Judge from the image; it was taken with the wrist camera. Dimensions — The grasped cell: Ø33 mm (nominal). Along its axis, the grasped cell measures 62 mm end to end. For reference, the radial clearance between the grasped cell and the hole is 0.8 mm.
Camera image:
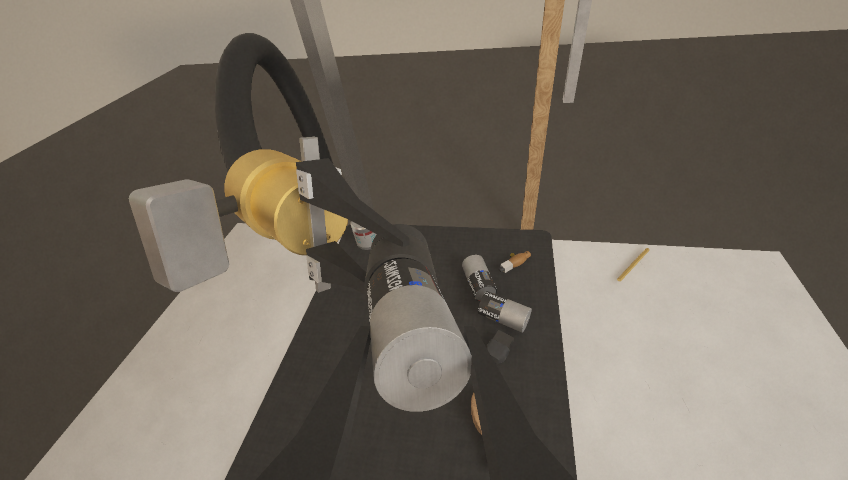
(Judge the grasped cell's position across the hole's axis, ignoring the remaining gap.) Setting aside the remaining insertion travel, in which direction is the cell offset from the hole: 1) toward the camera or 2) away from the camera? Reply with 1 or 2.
1
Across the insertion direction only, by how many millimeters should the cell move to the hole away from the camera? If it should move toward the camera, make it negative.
+4.5 mm
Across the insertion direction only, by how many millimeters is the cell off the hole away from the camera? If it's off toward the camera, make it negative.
-4.5 mm
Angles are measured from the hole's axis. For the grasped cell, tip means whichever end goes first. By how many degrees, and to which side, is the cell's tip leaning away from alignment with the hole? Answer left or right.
5.8 degrees, left
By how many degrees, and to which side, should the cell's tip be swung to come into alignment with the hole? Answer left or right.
5.8 degrees, right
